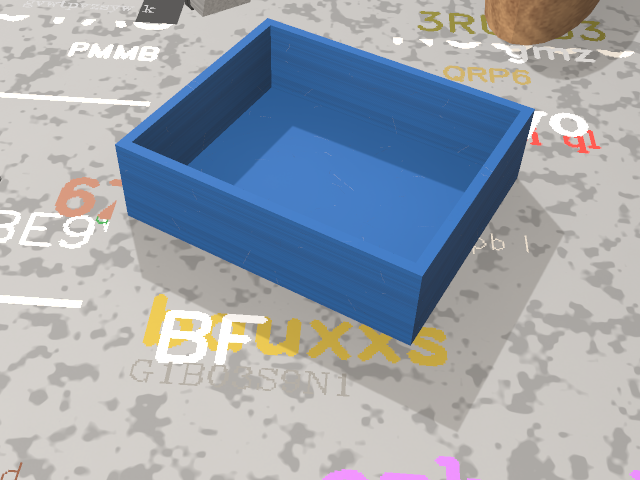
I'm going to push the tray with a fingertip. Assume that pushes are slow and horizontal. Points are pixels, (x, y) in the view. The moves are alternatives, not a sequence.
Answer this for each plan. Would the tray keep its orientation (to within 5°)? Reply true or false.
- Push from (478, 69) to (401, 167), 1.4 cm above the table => false
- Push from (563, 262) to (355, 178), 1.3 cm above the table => true
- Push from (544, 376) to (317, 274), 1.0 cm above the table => false
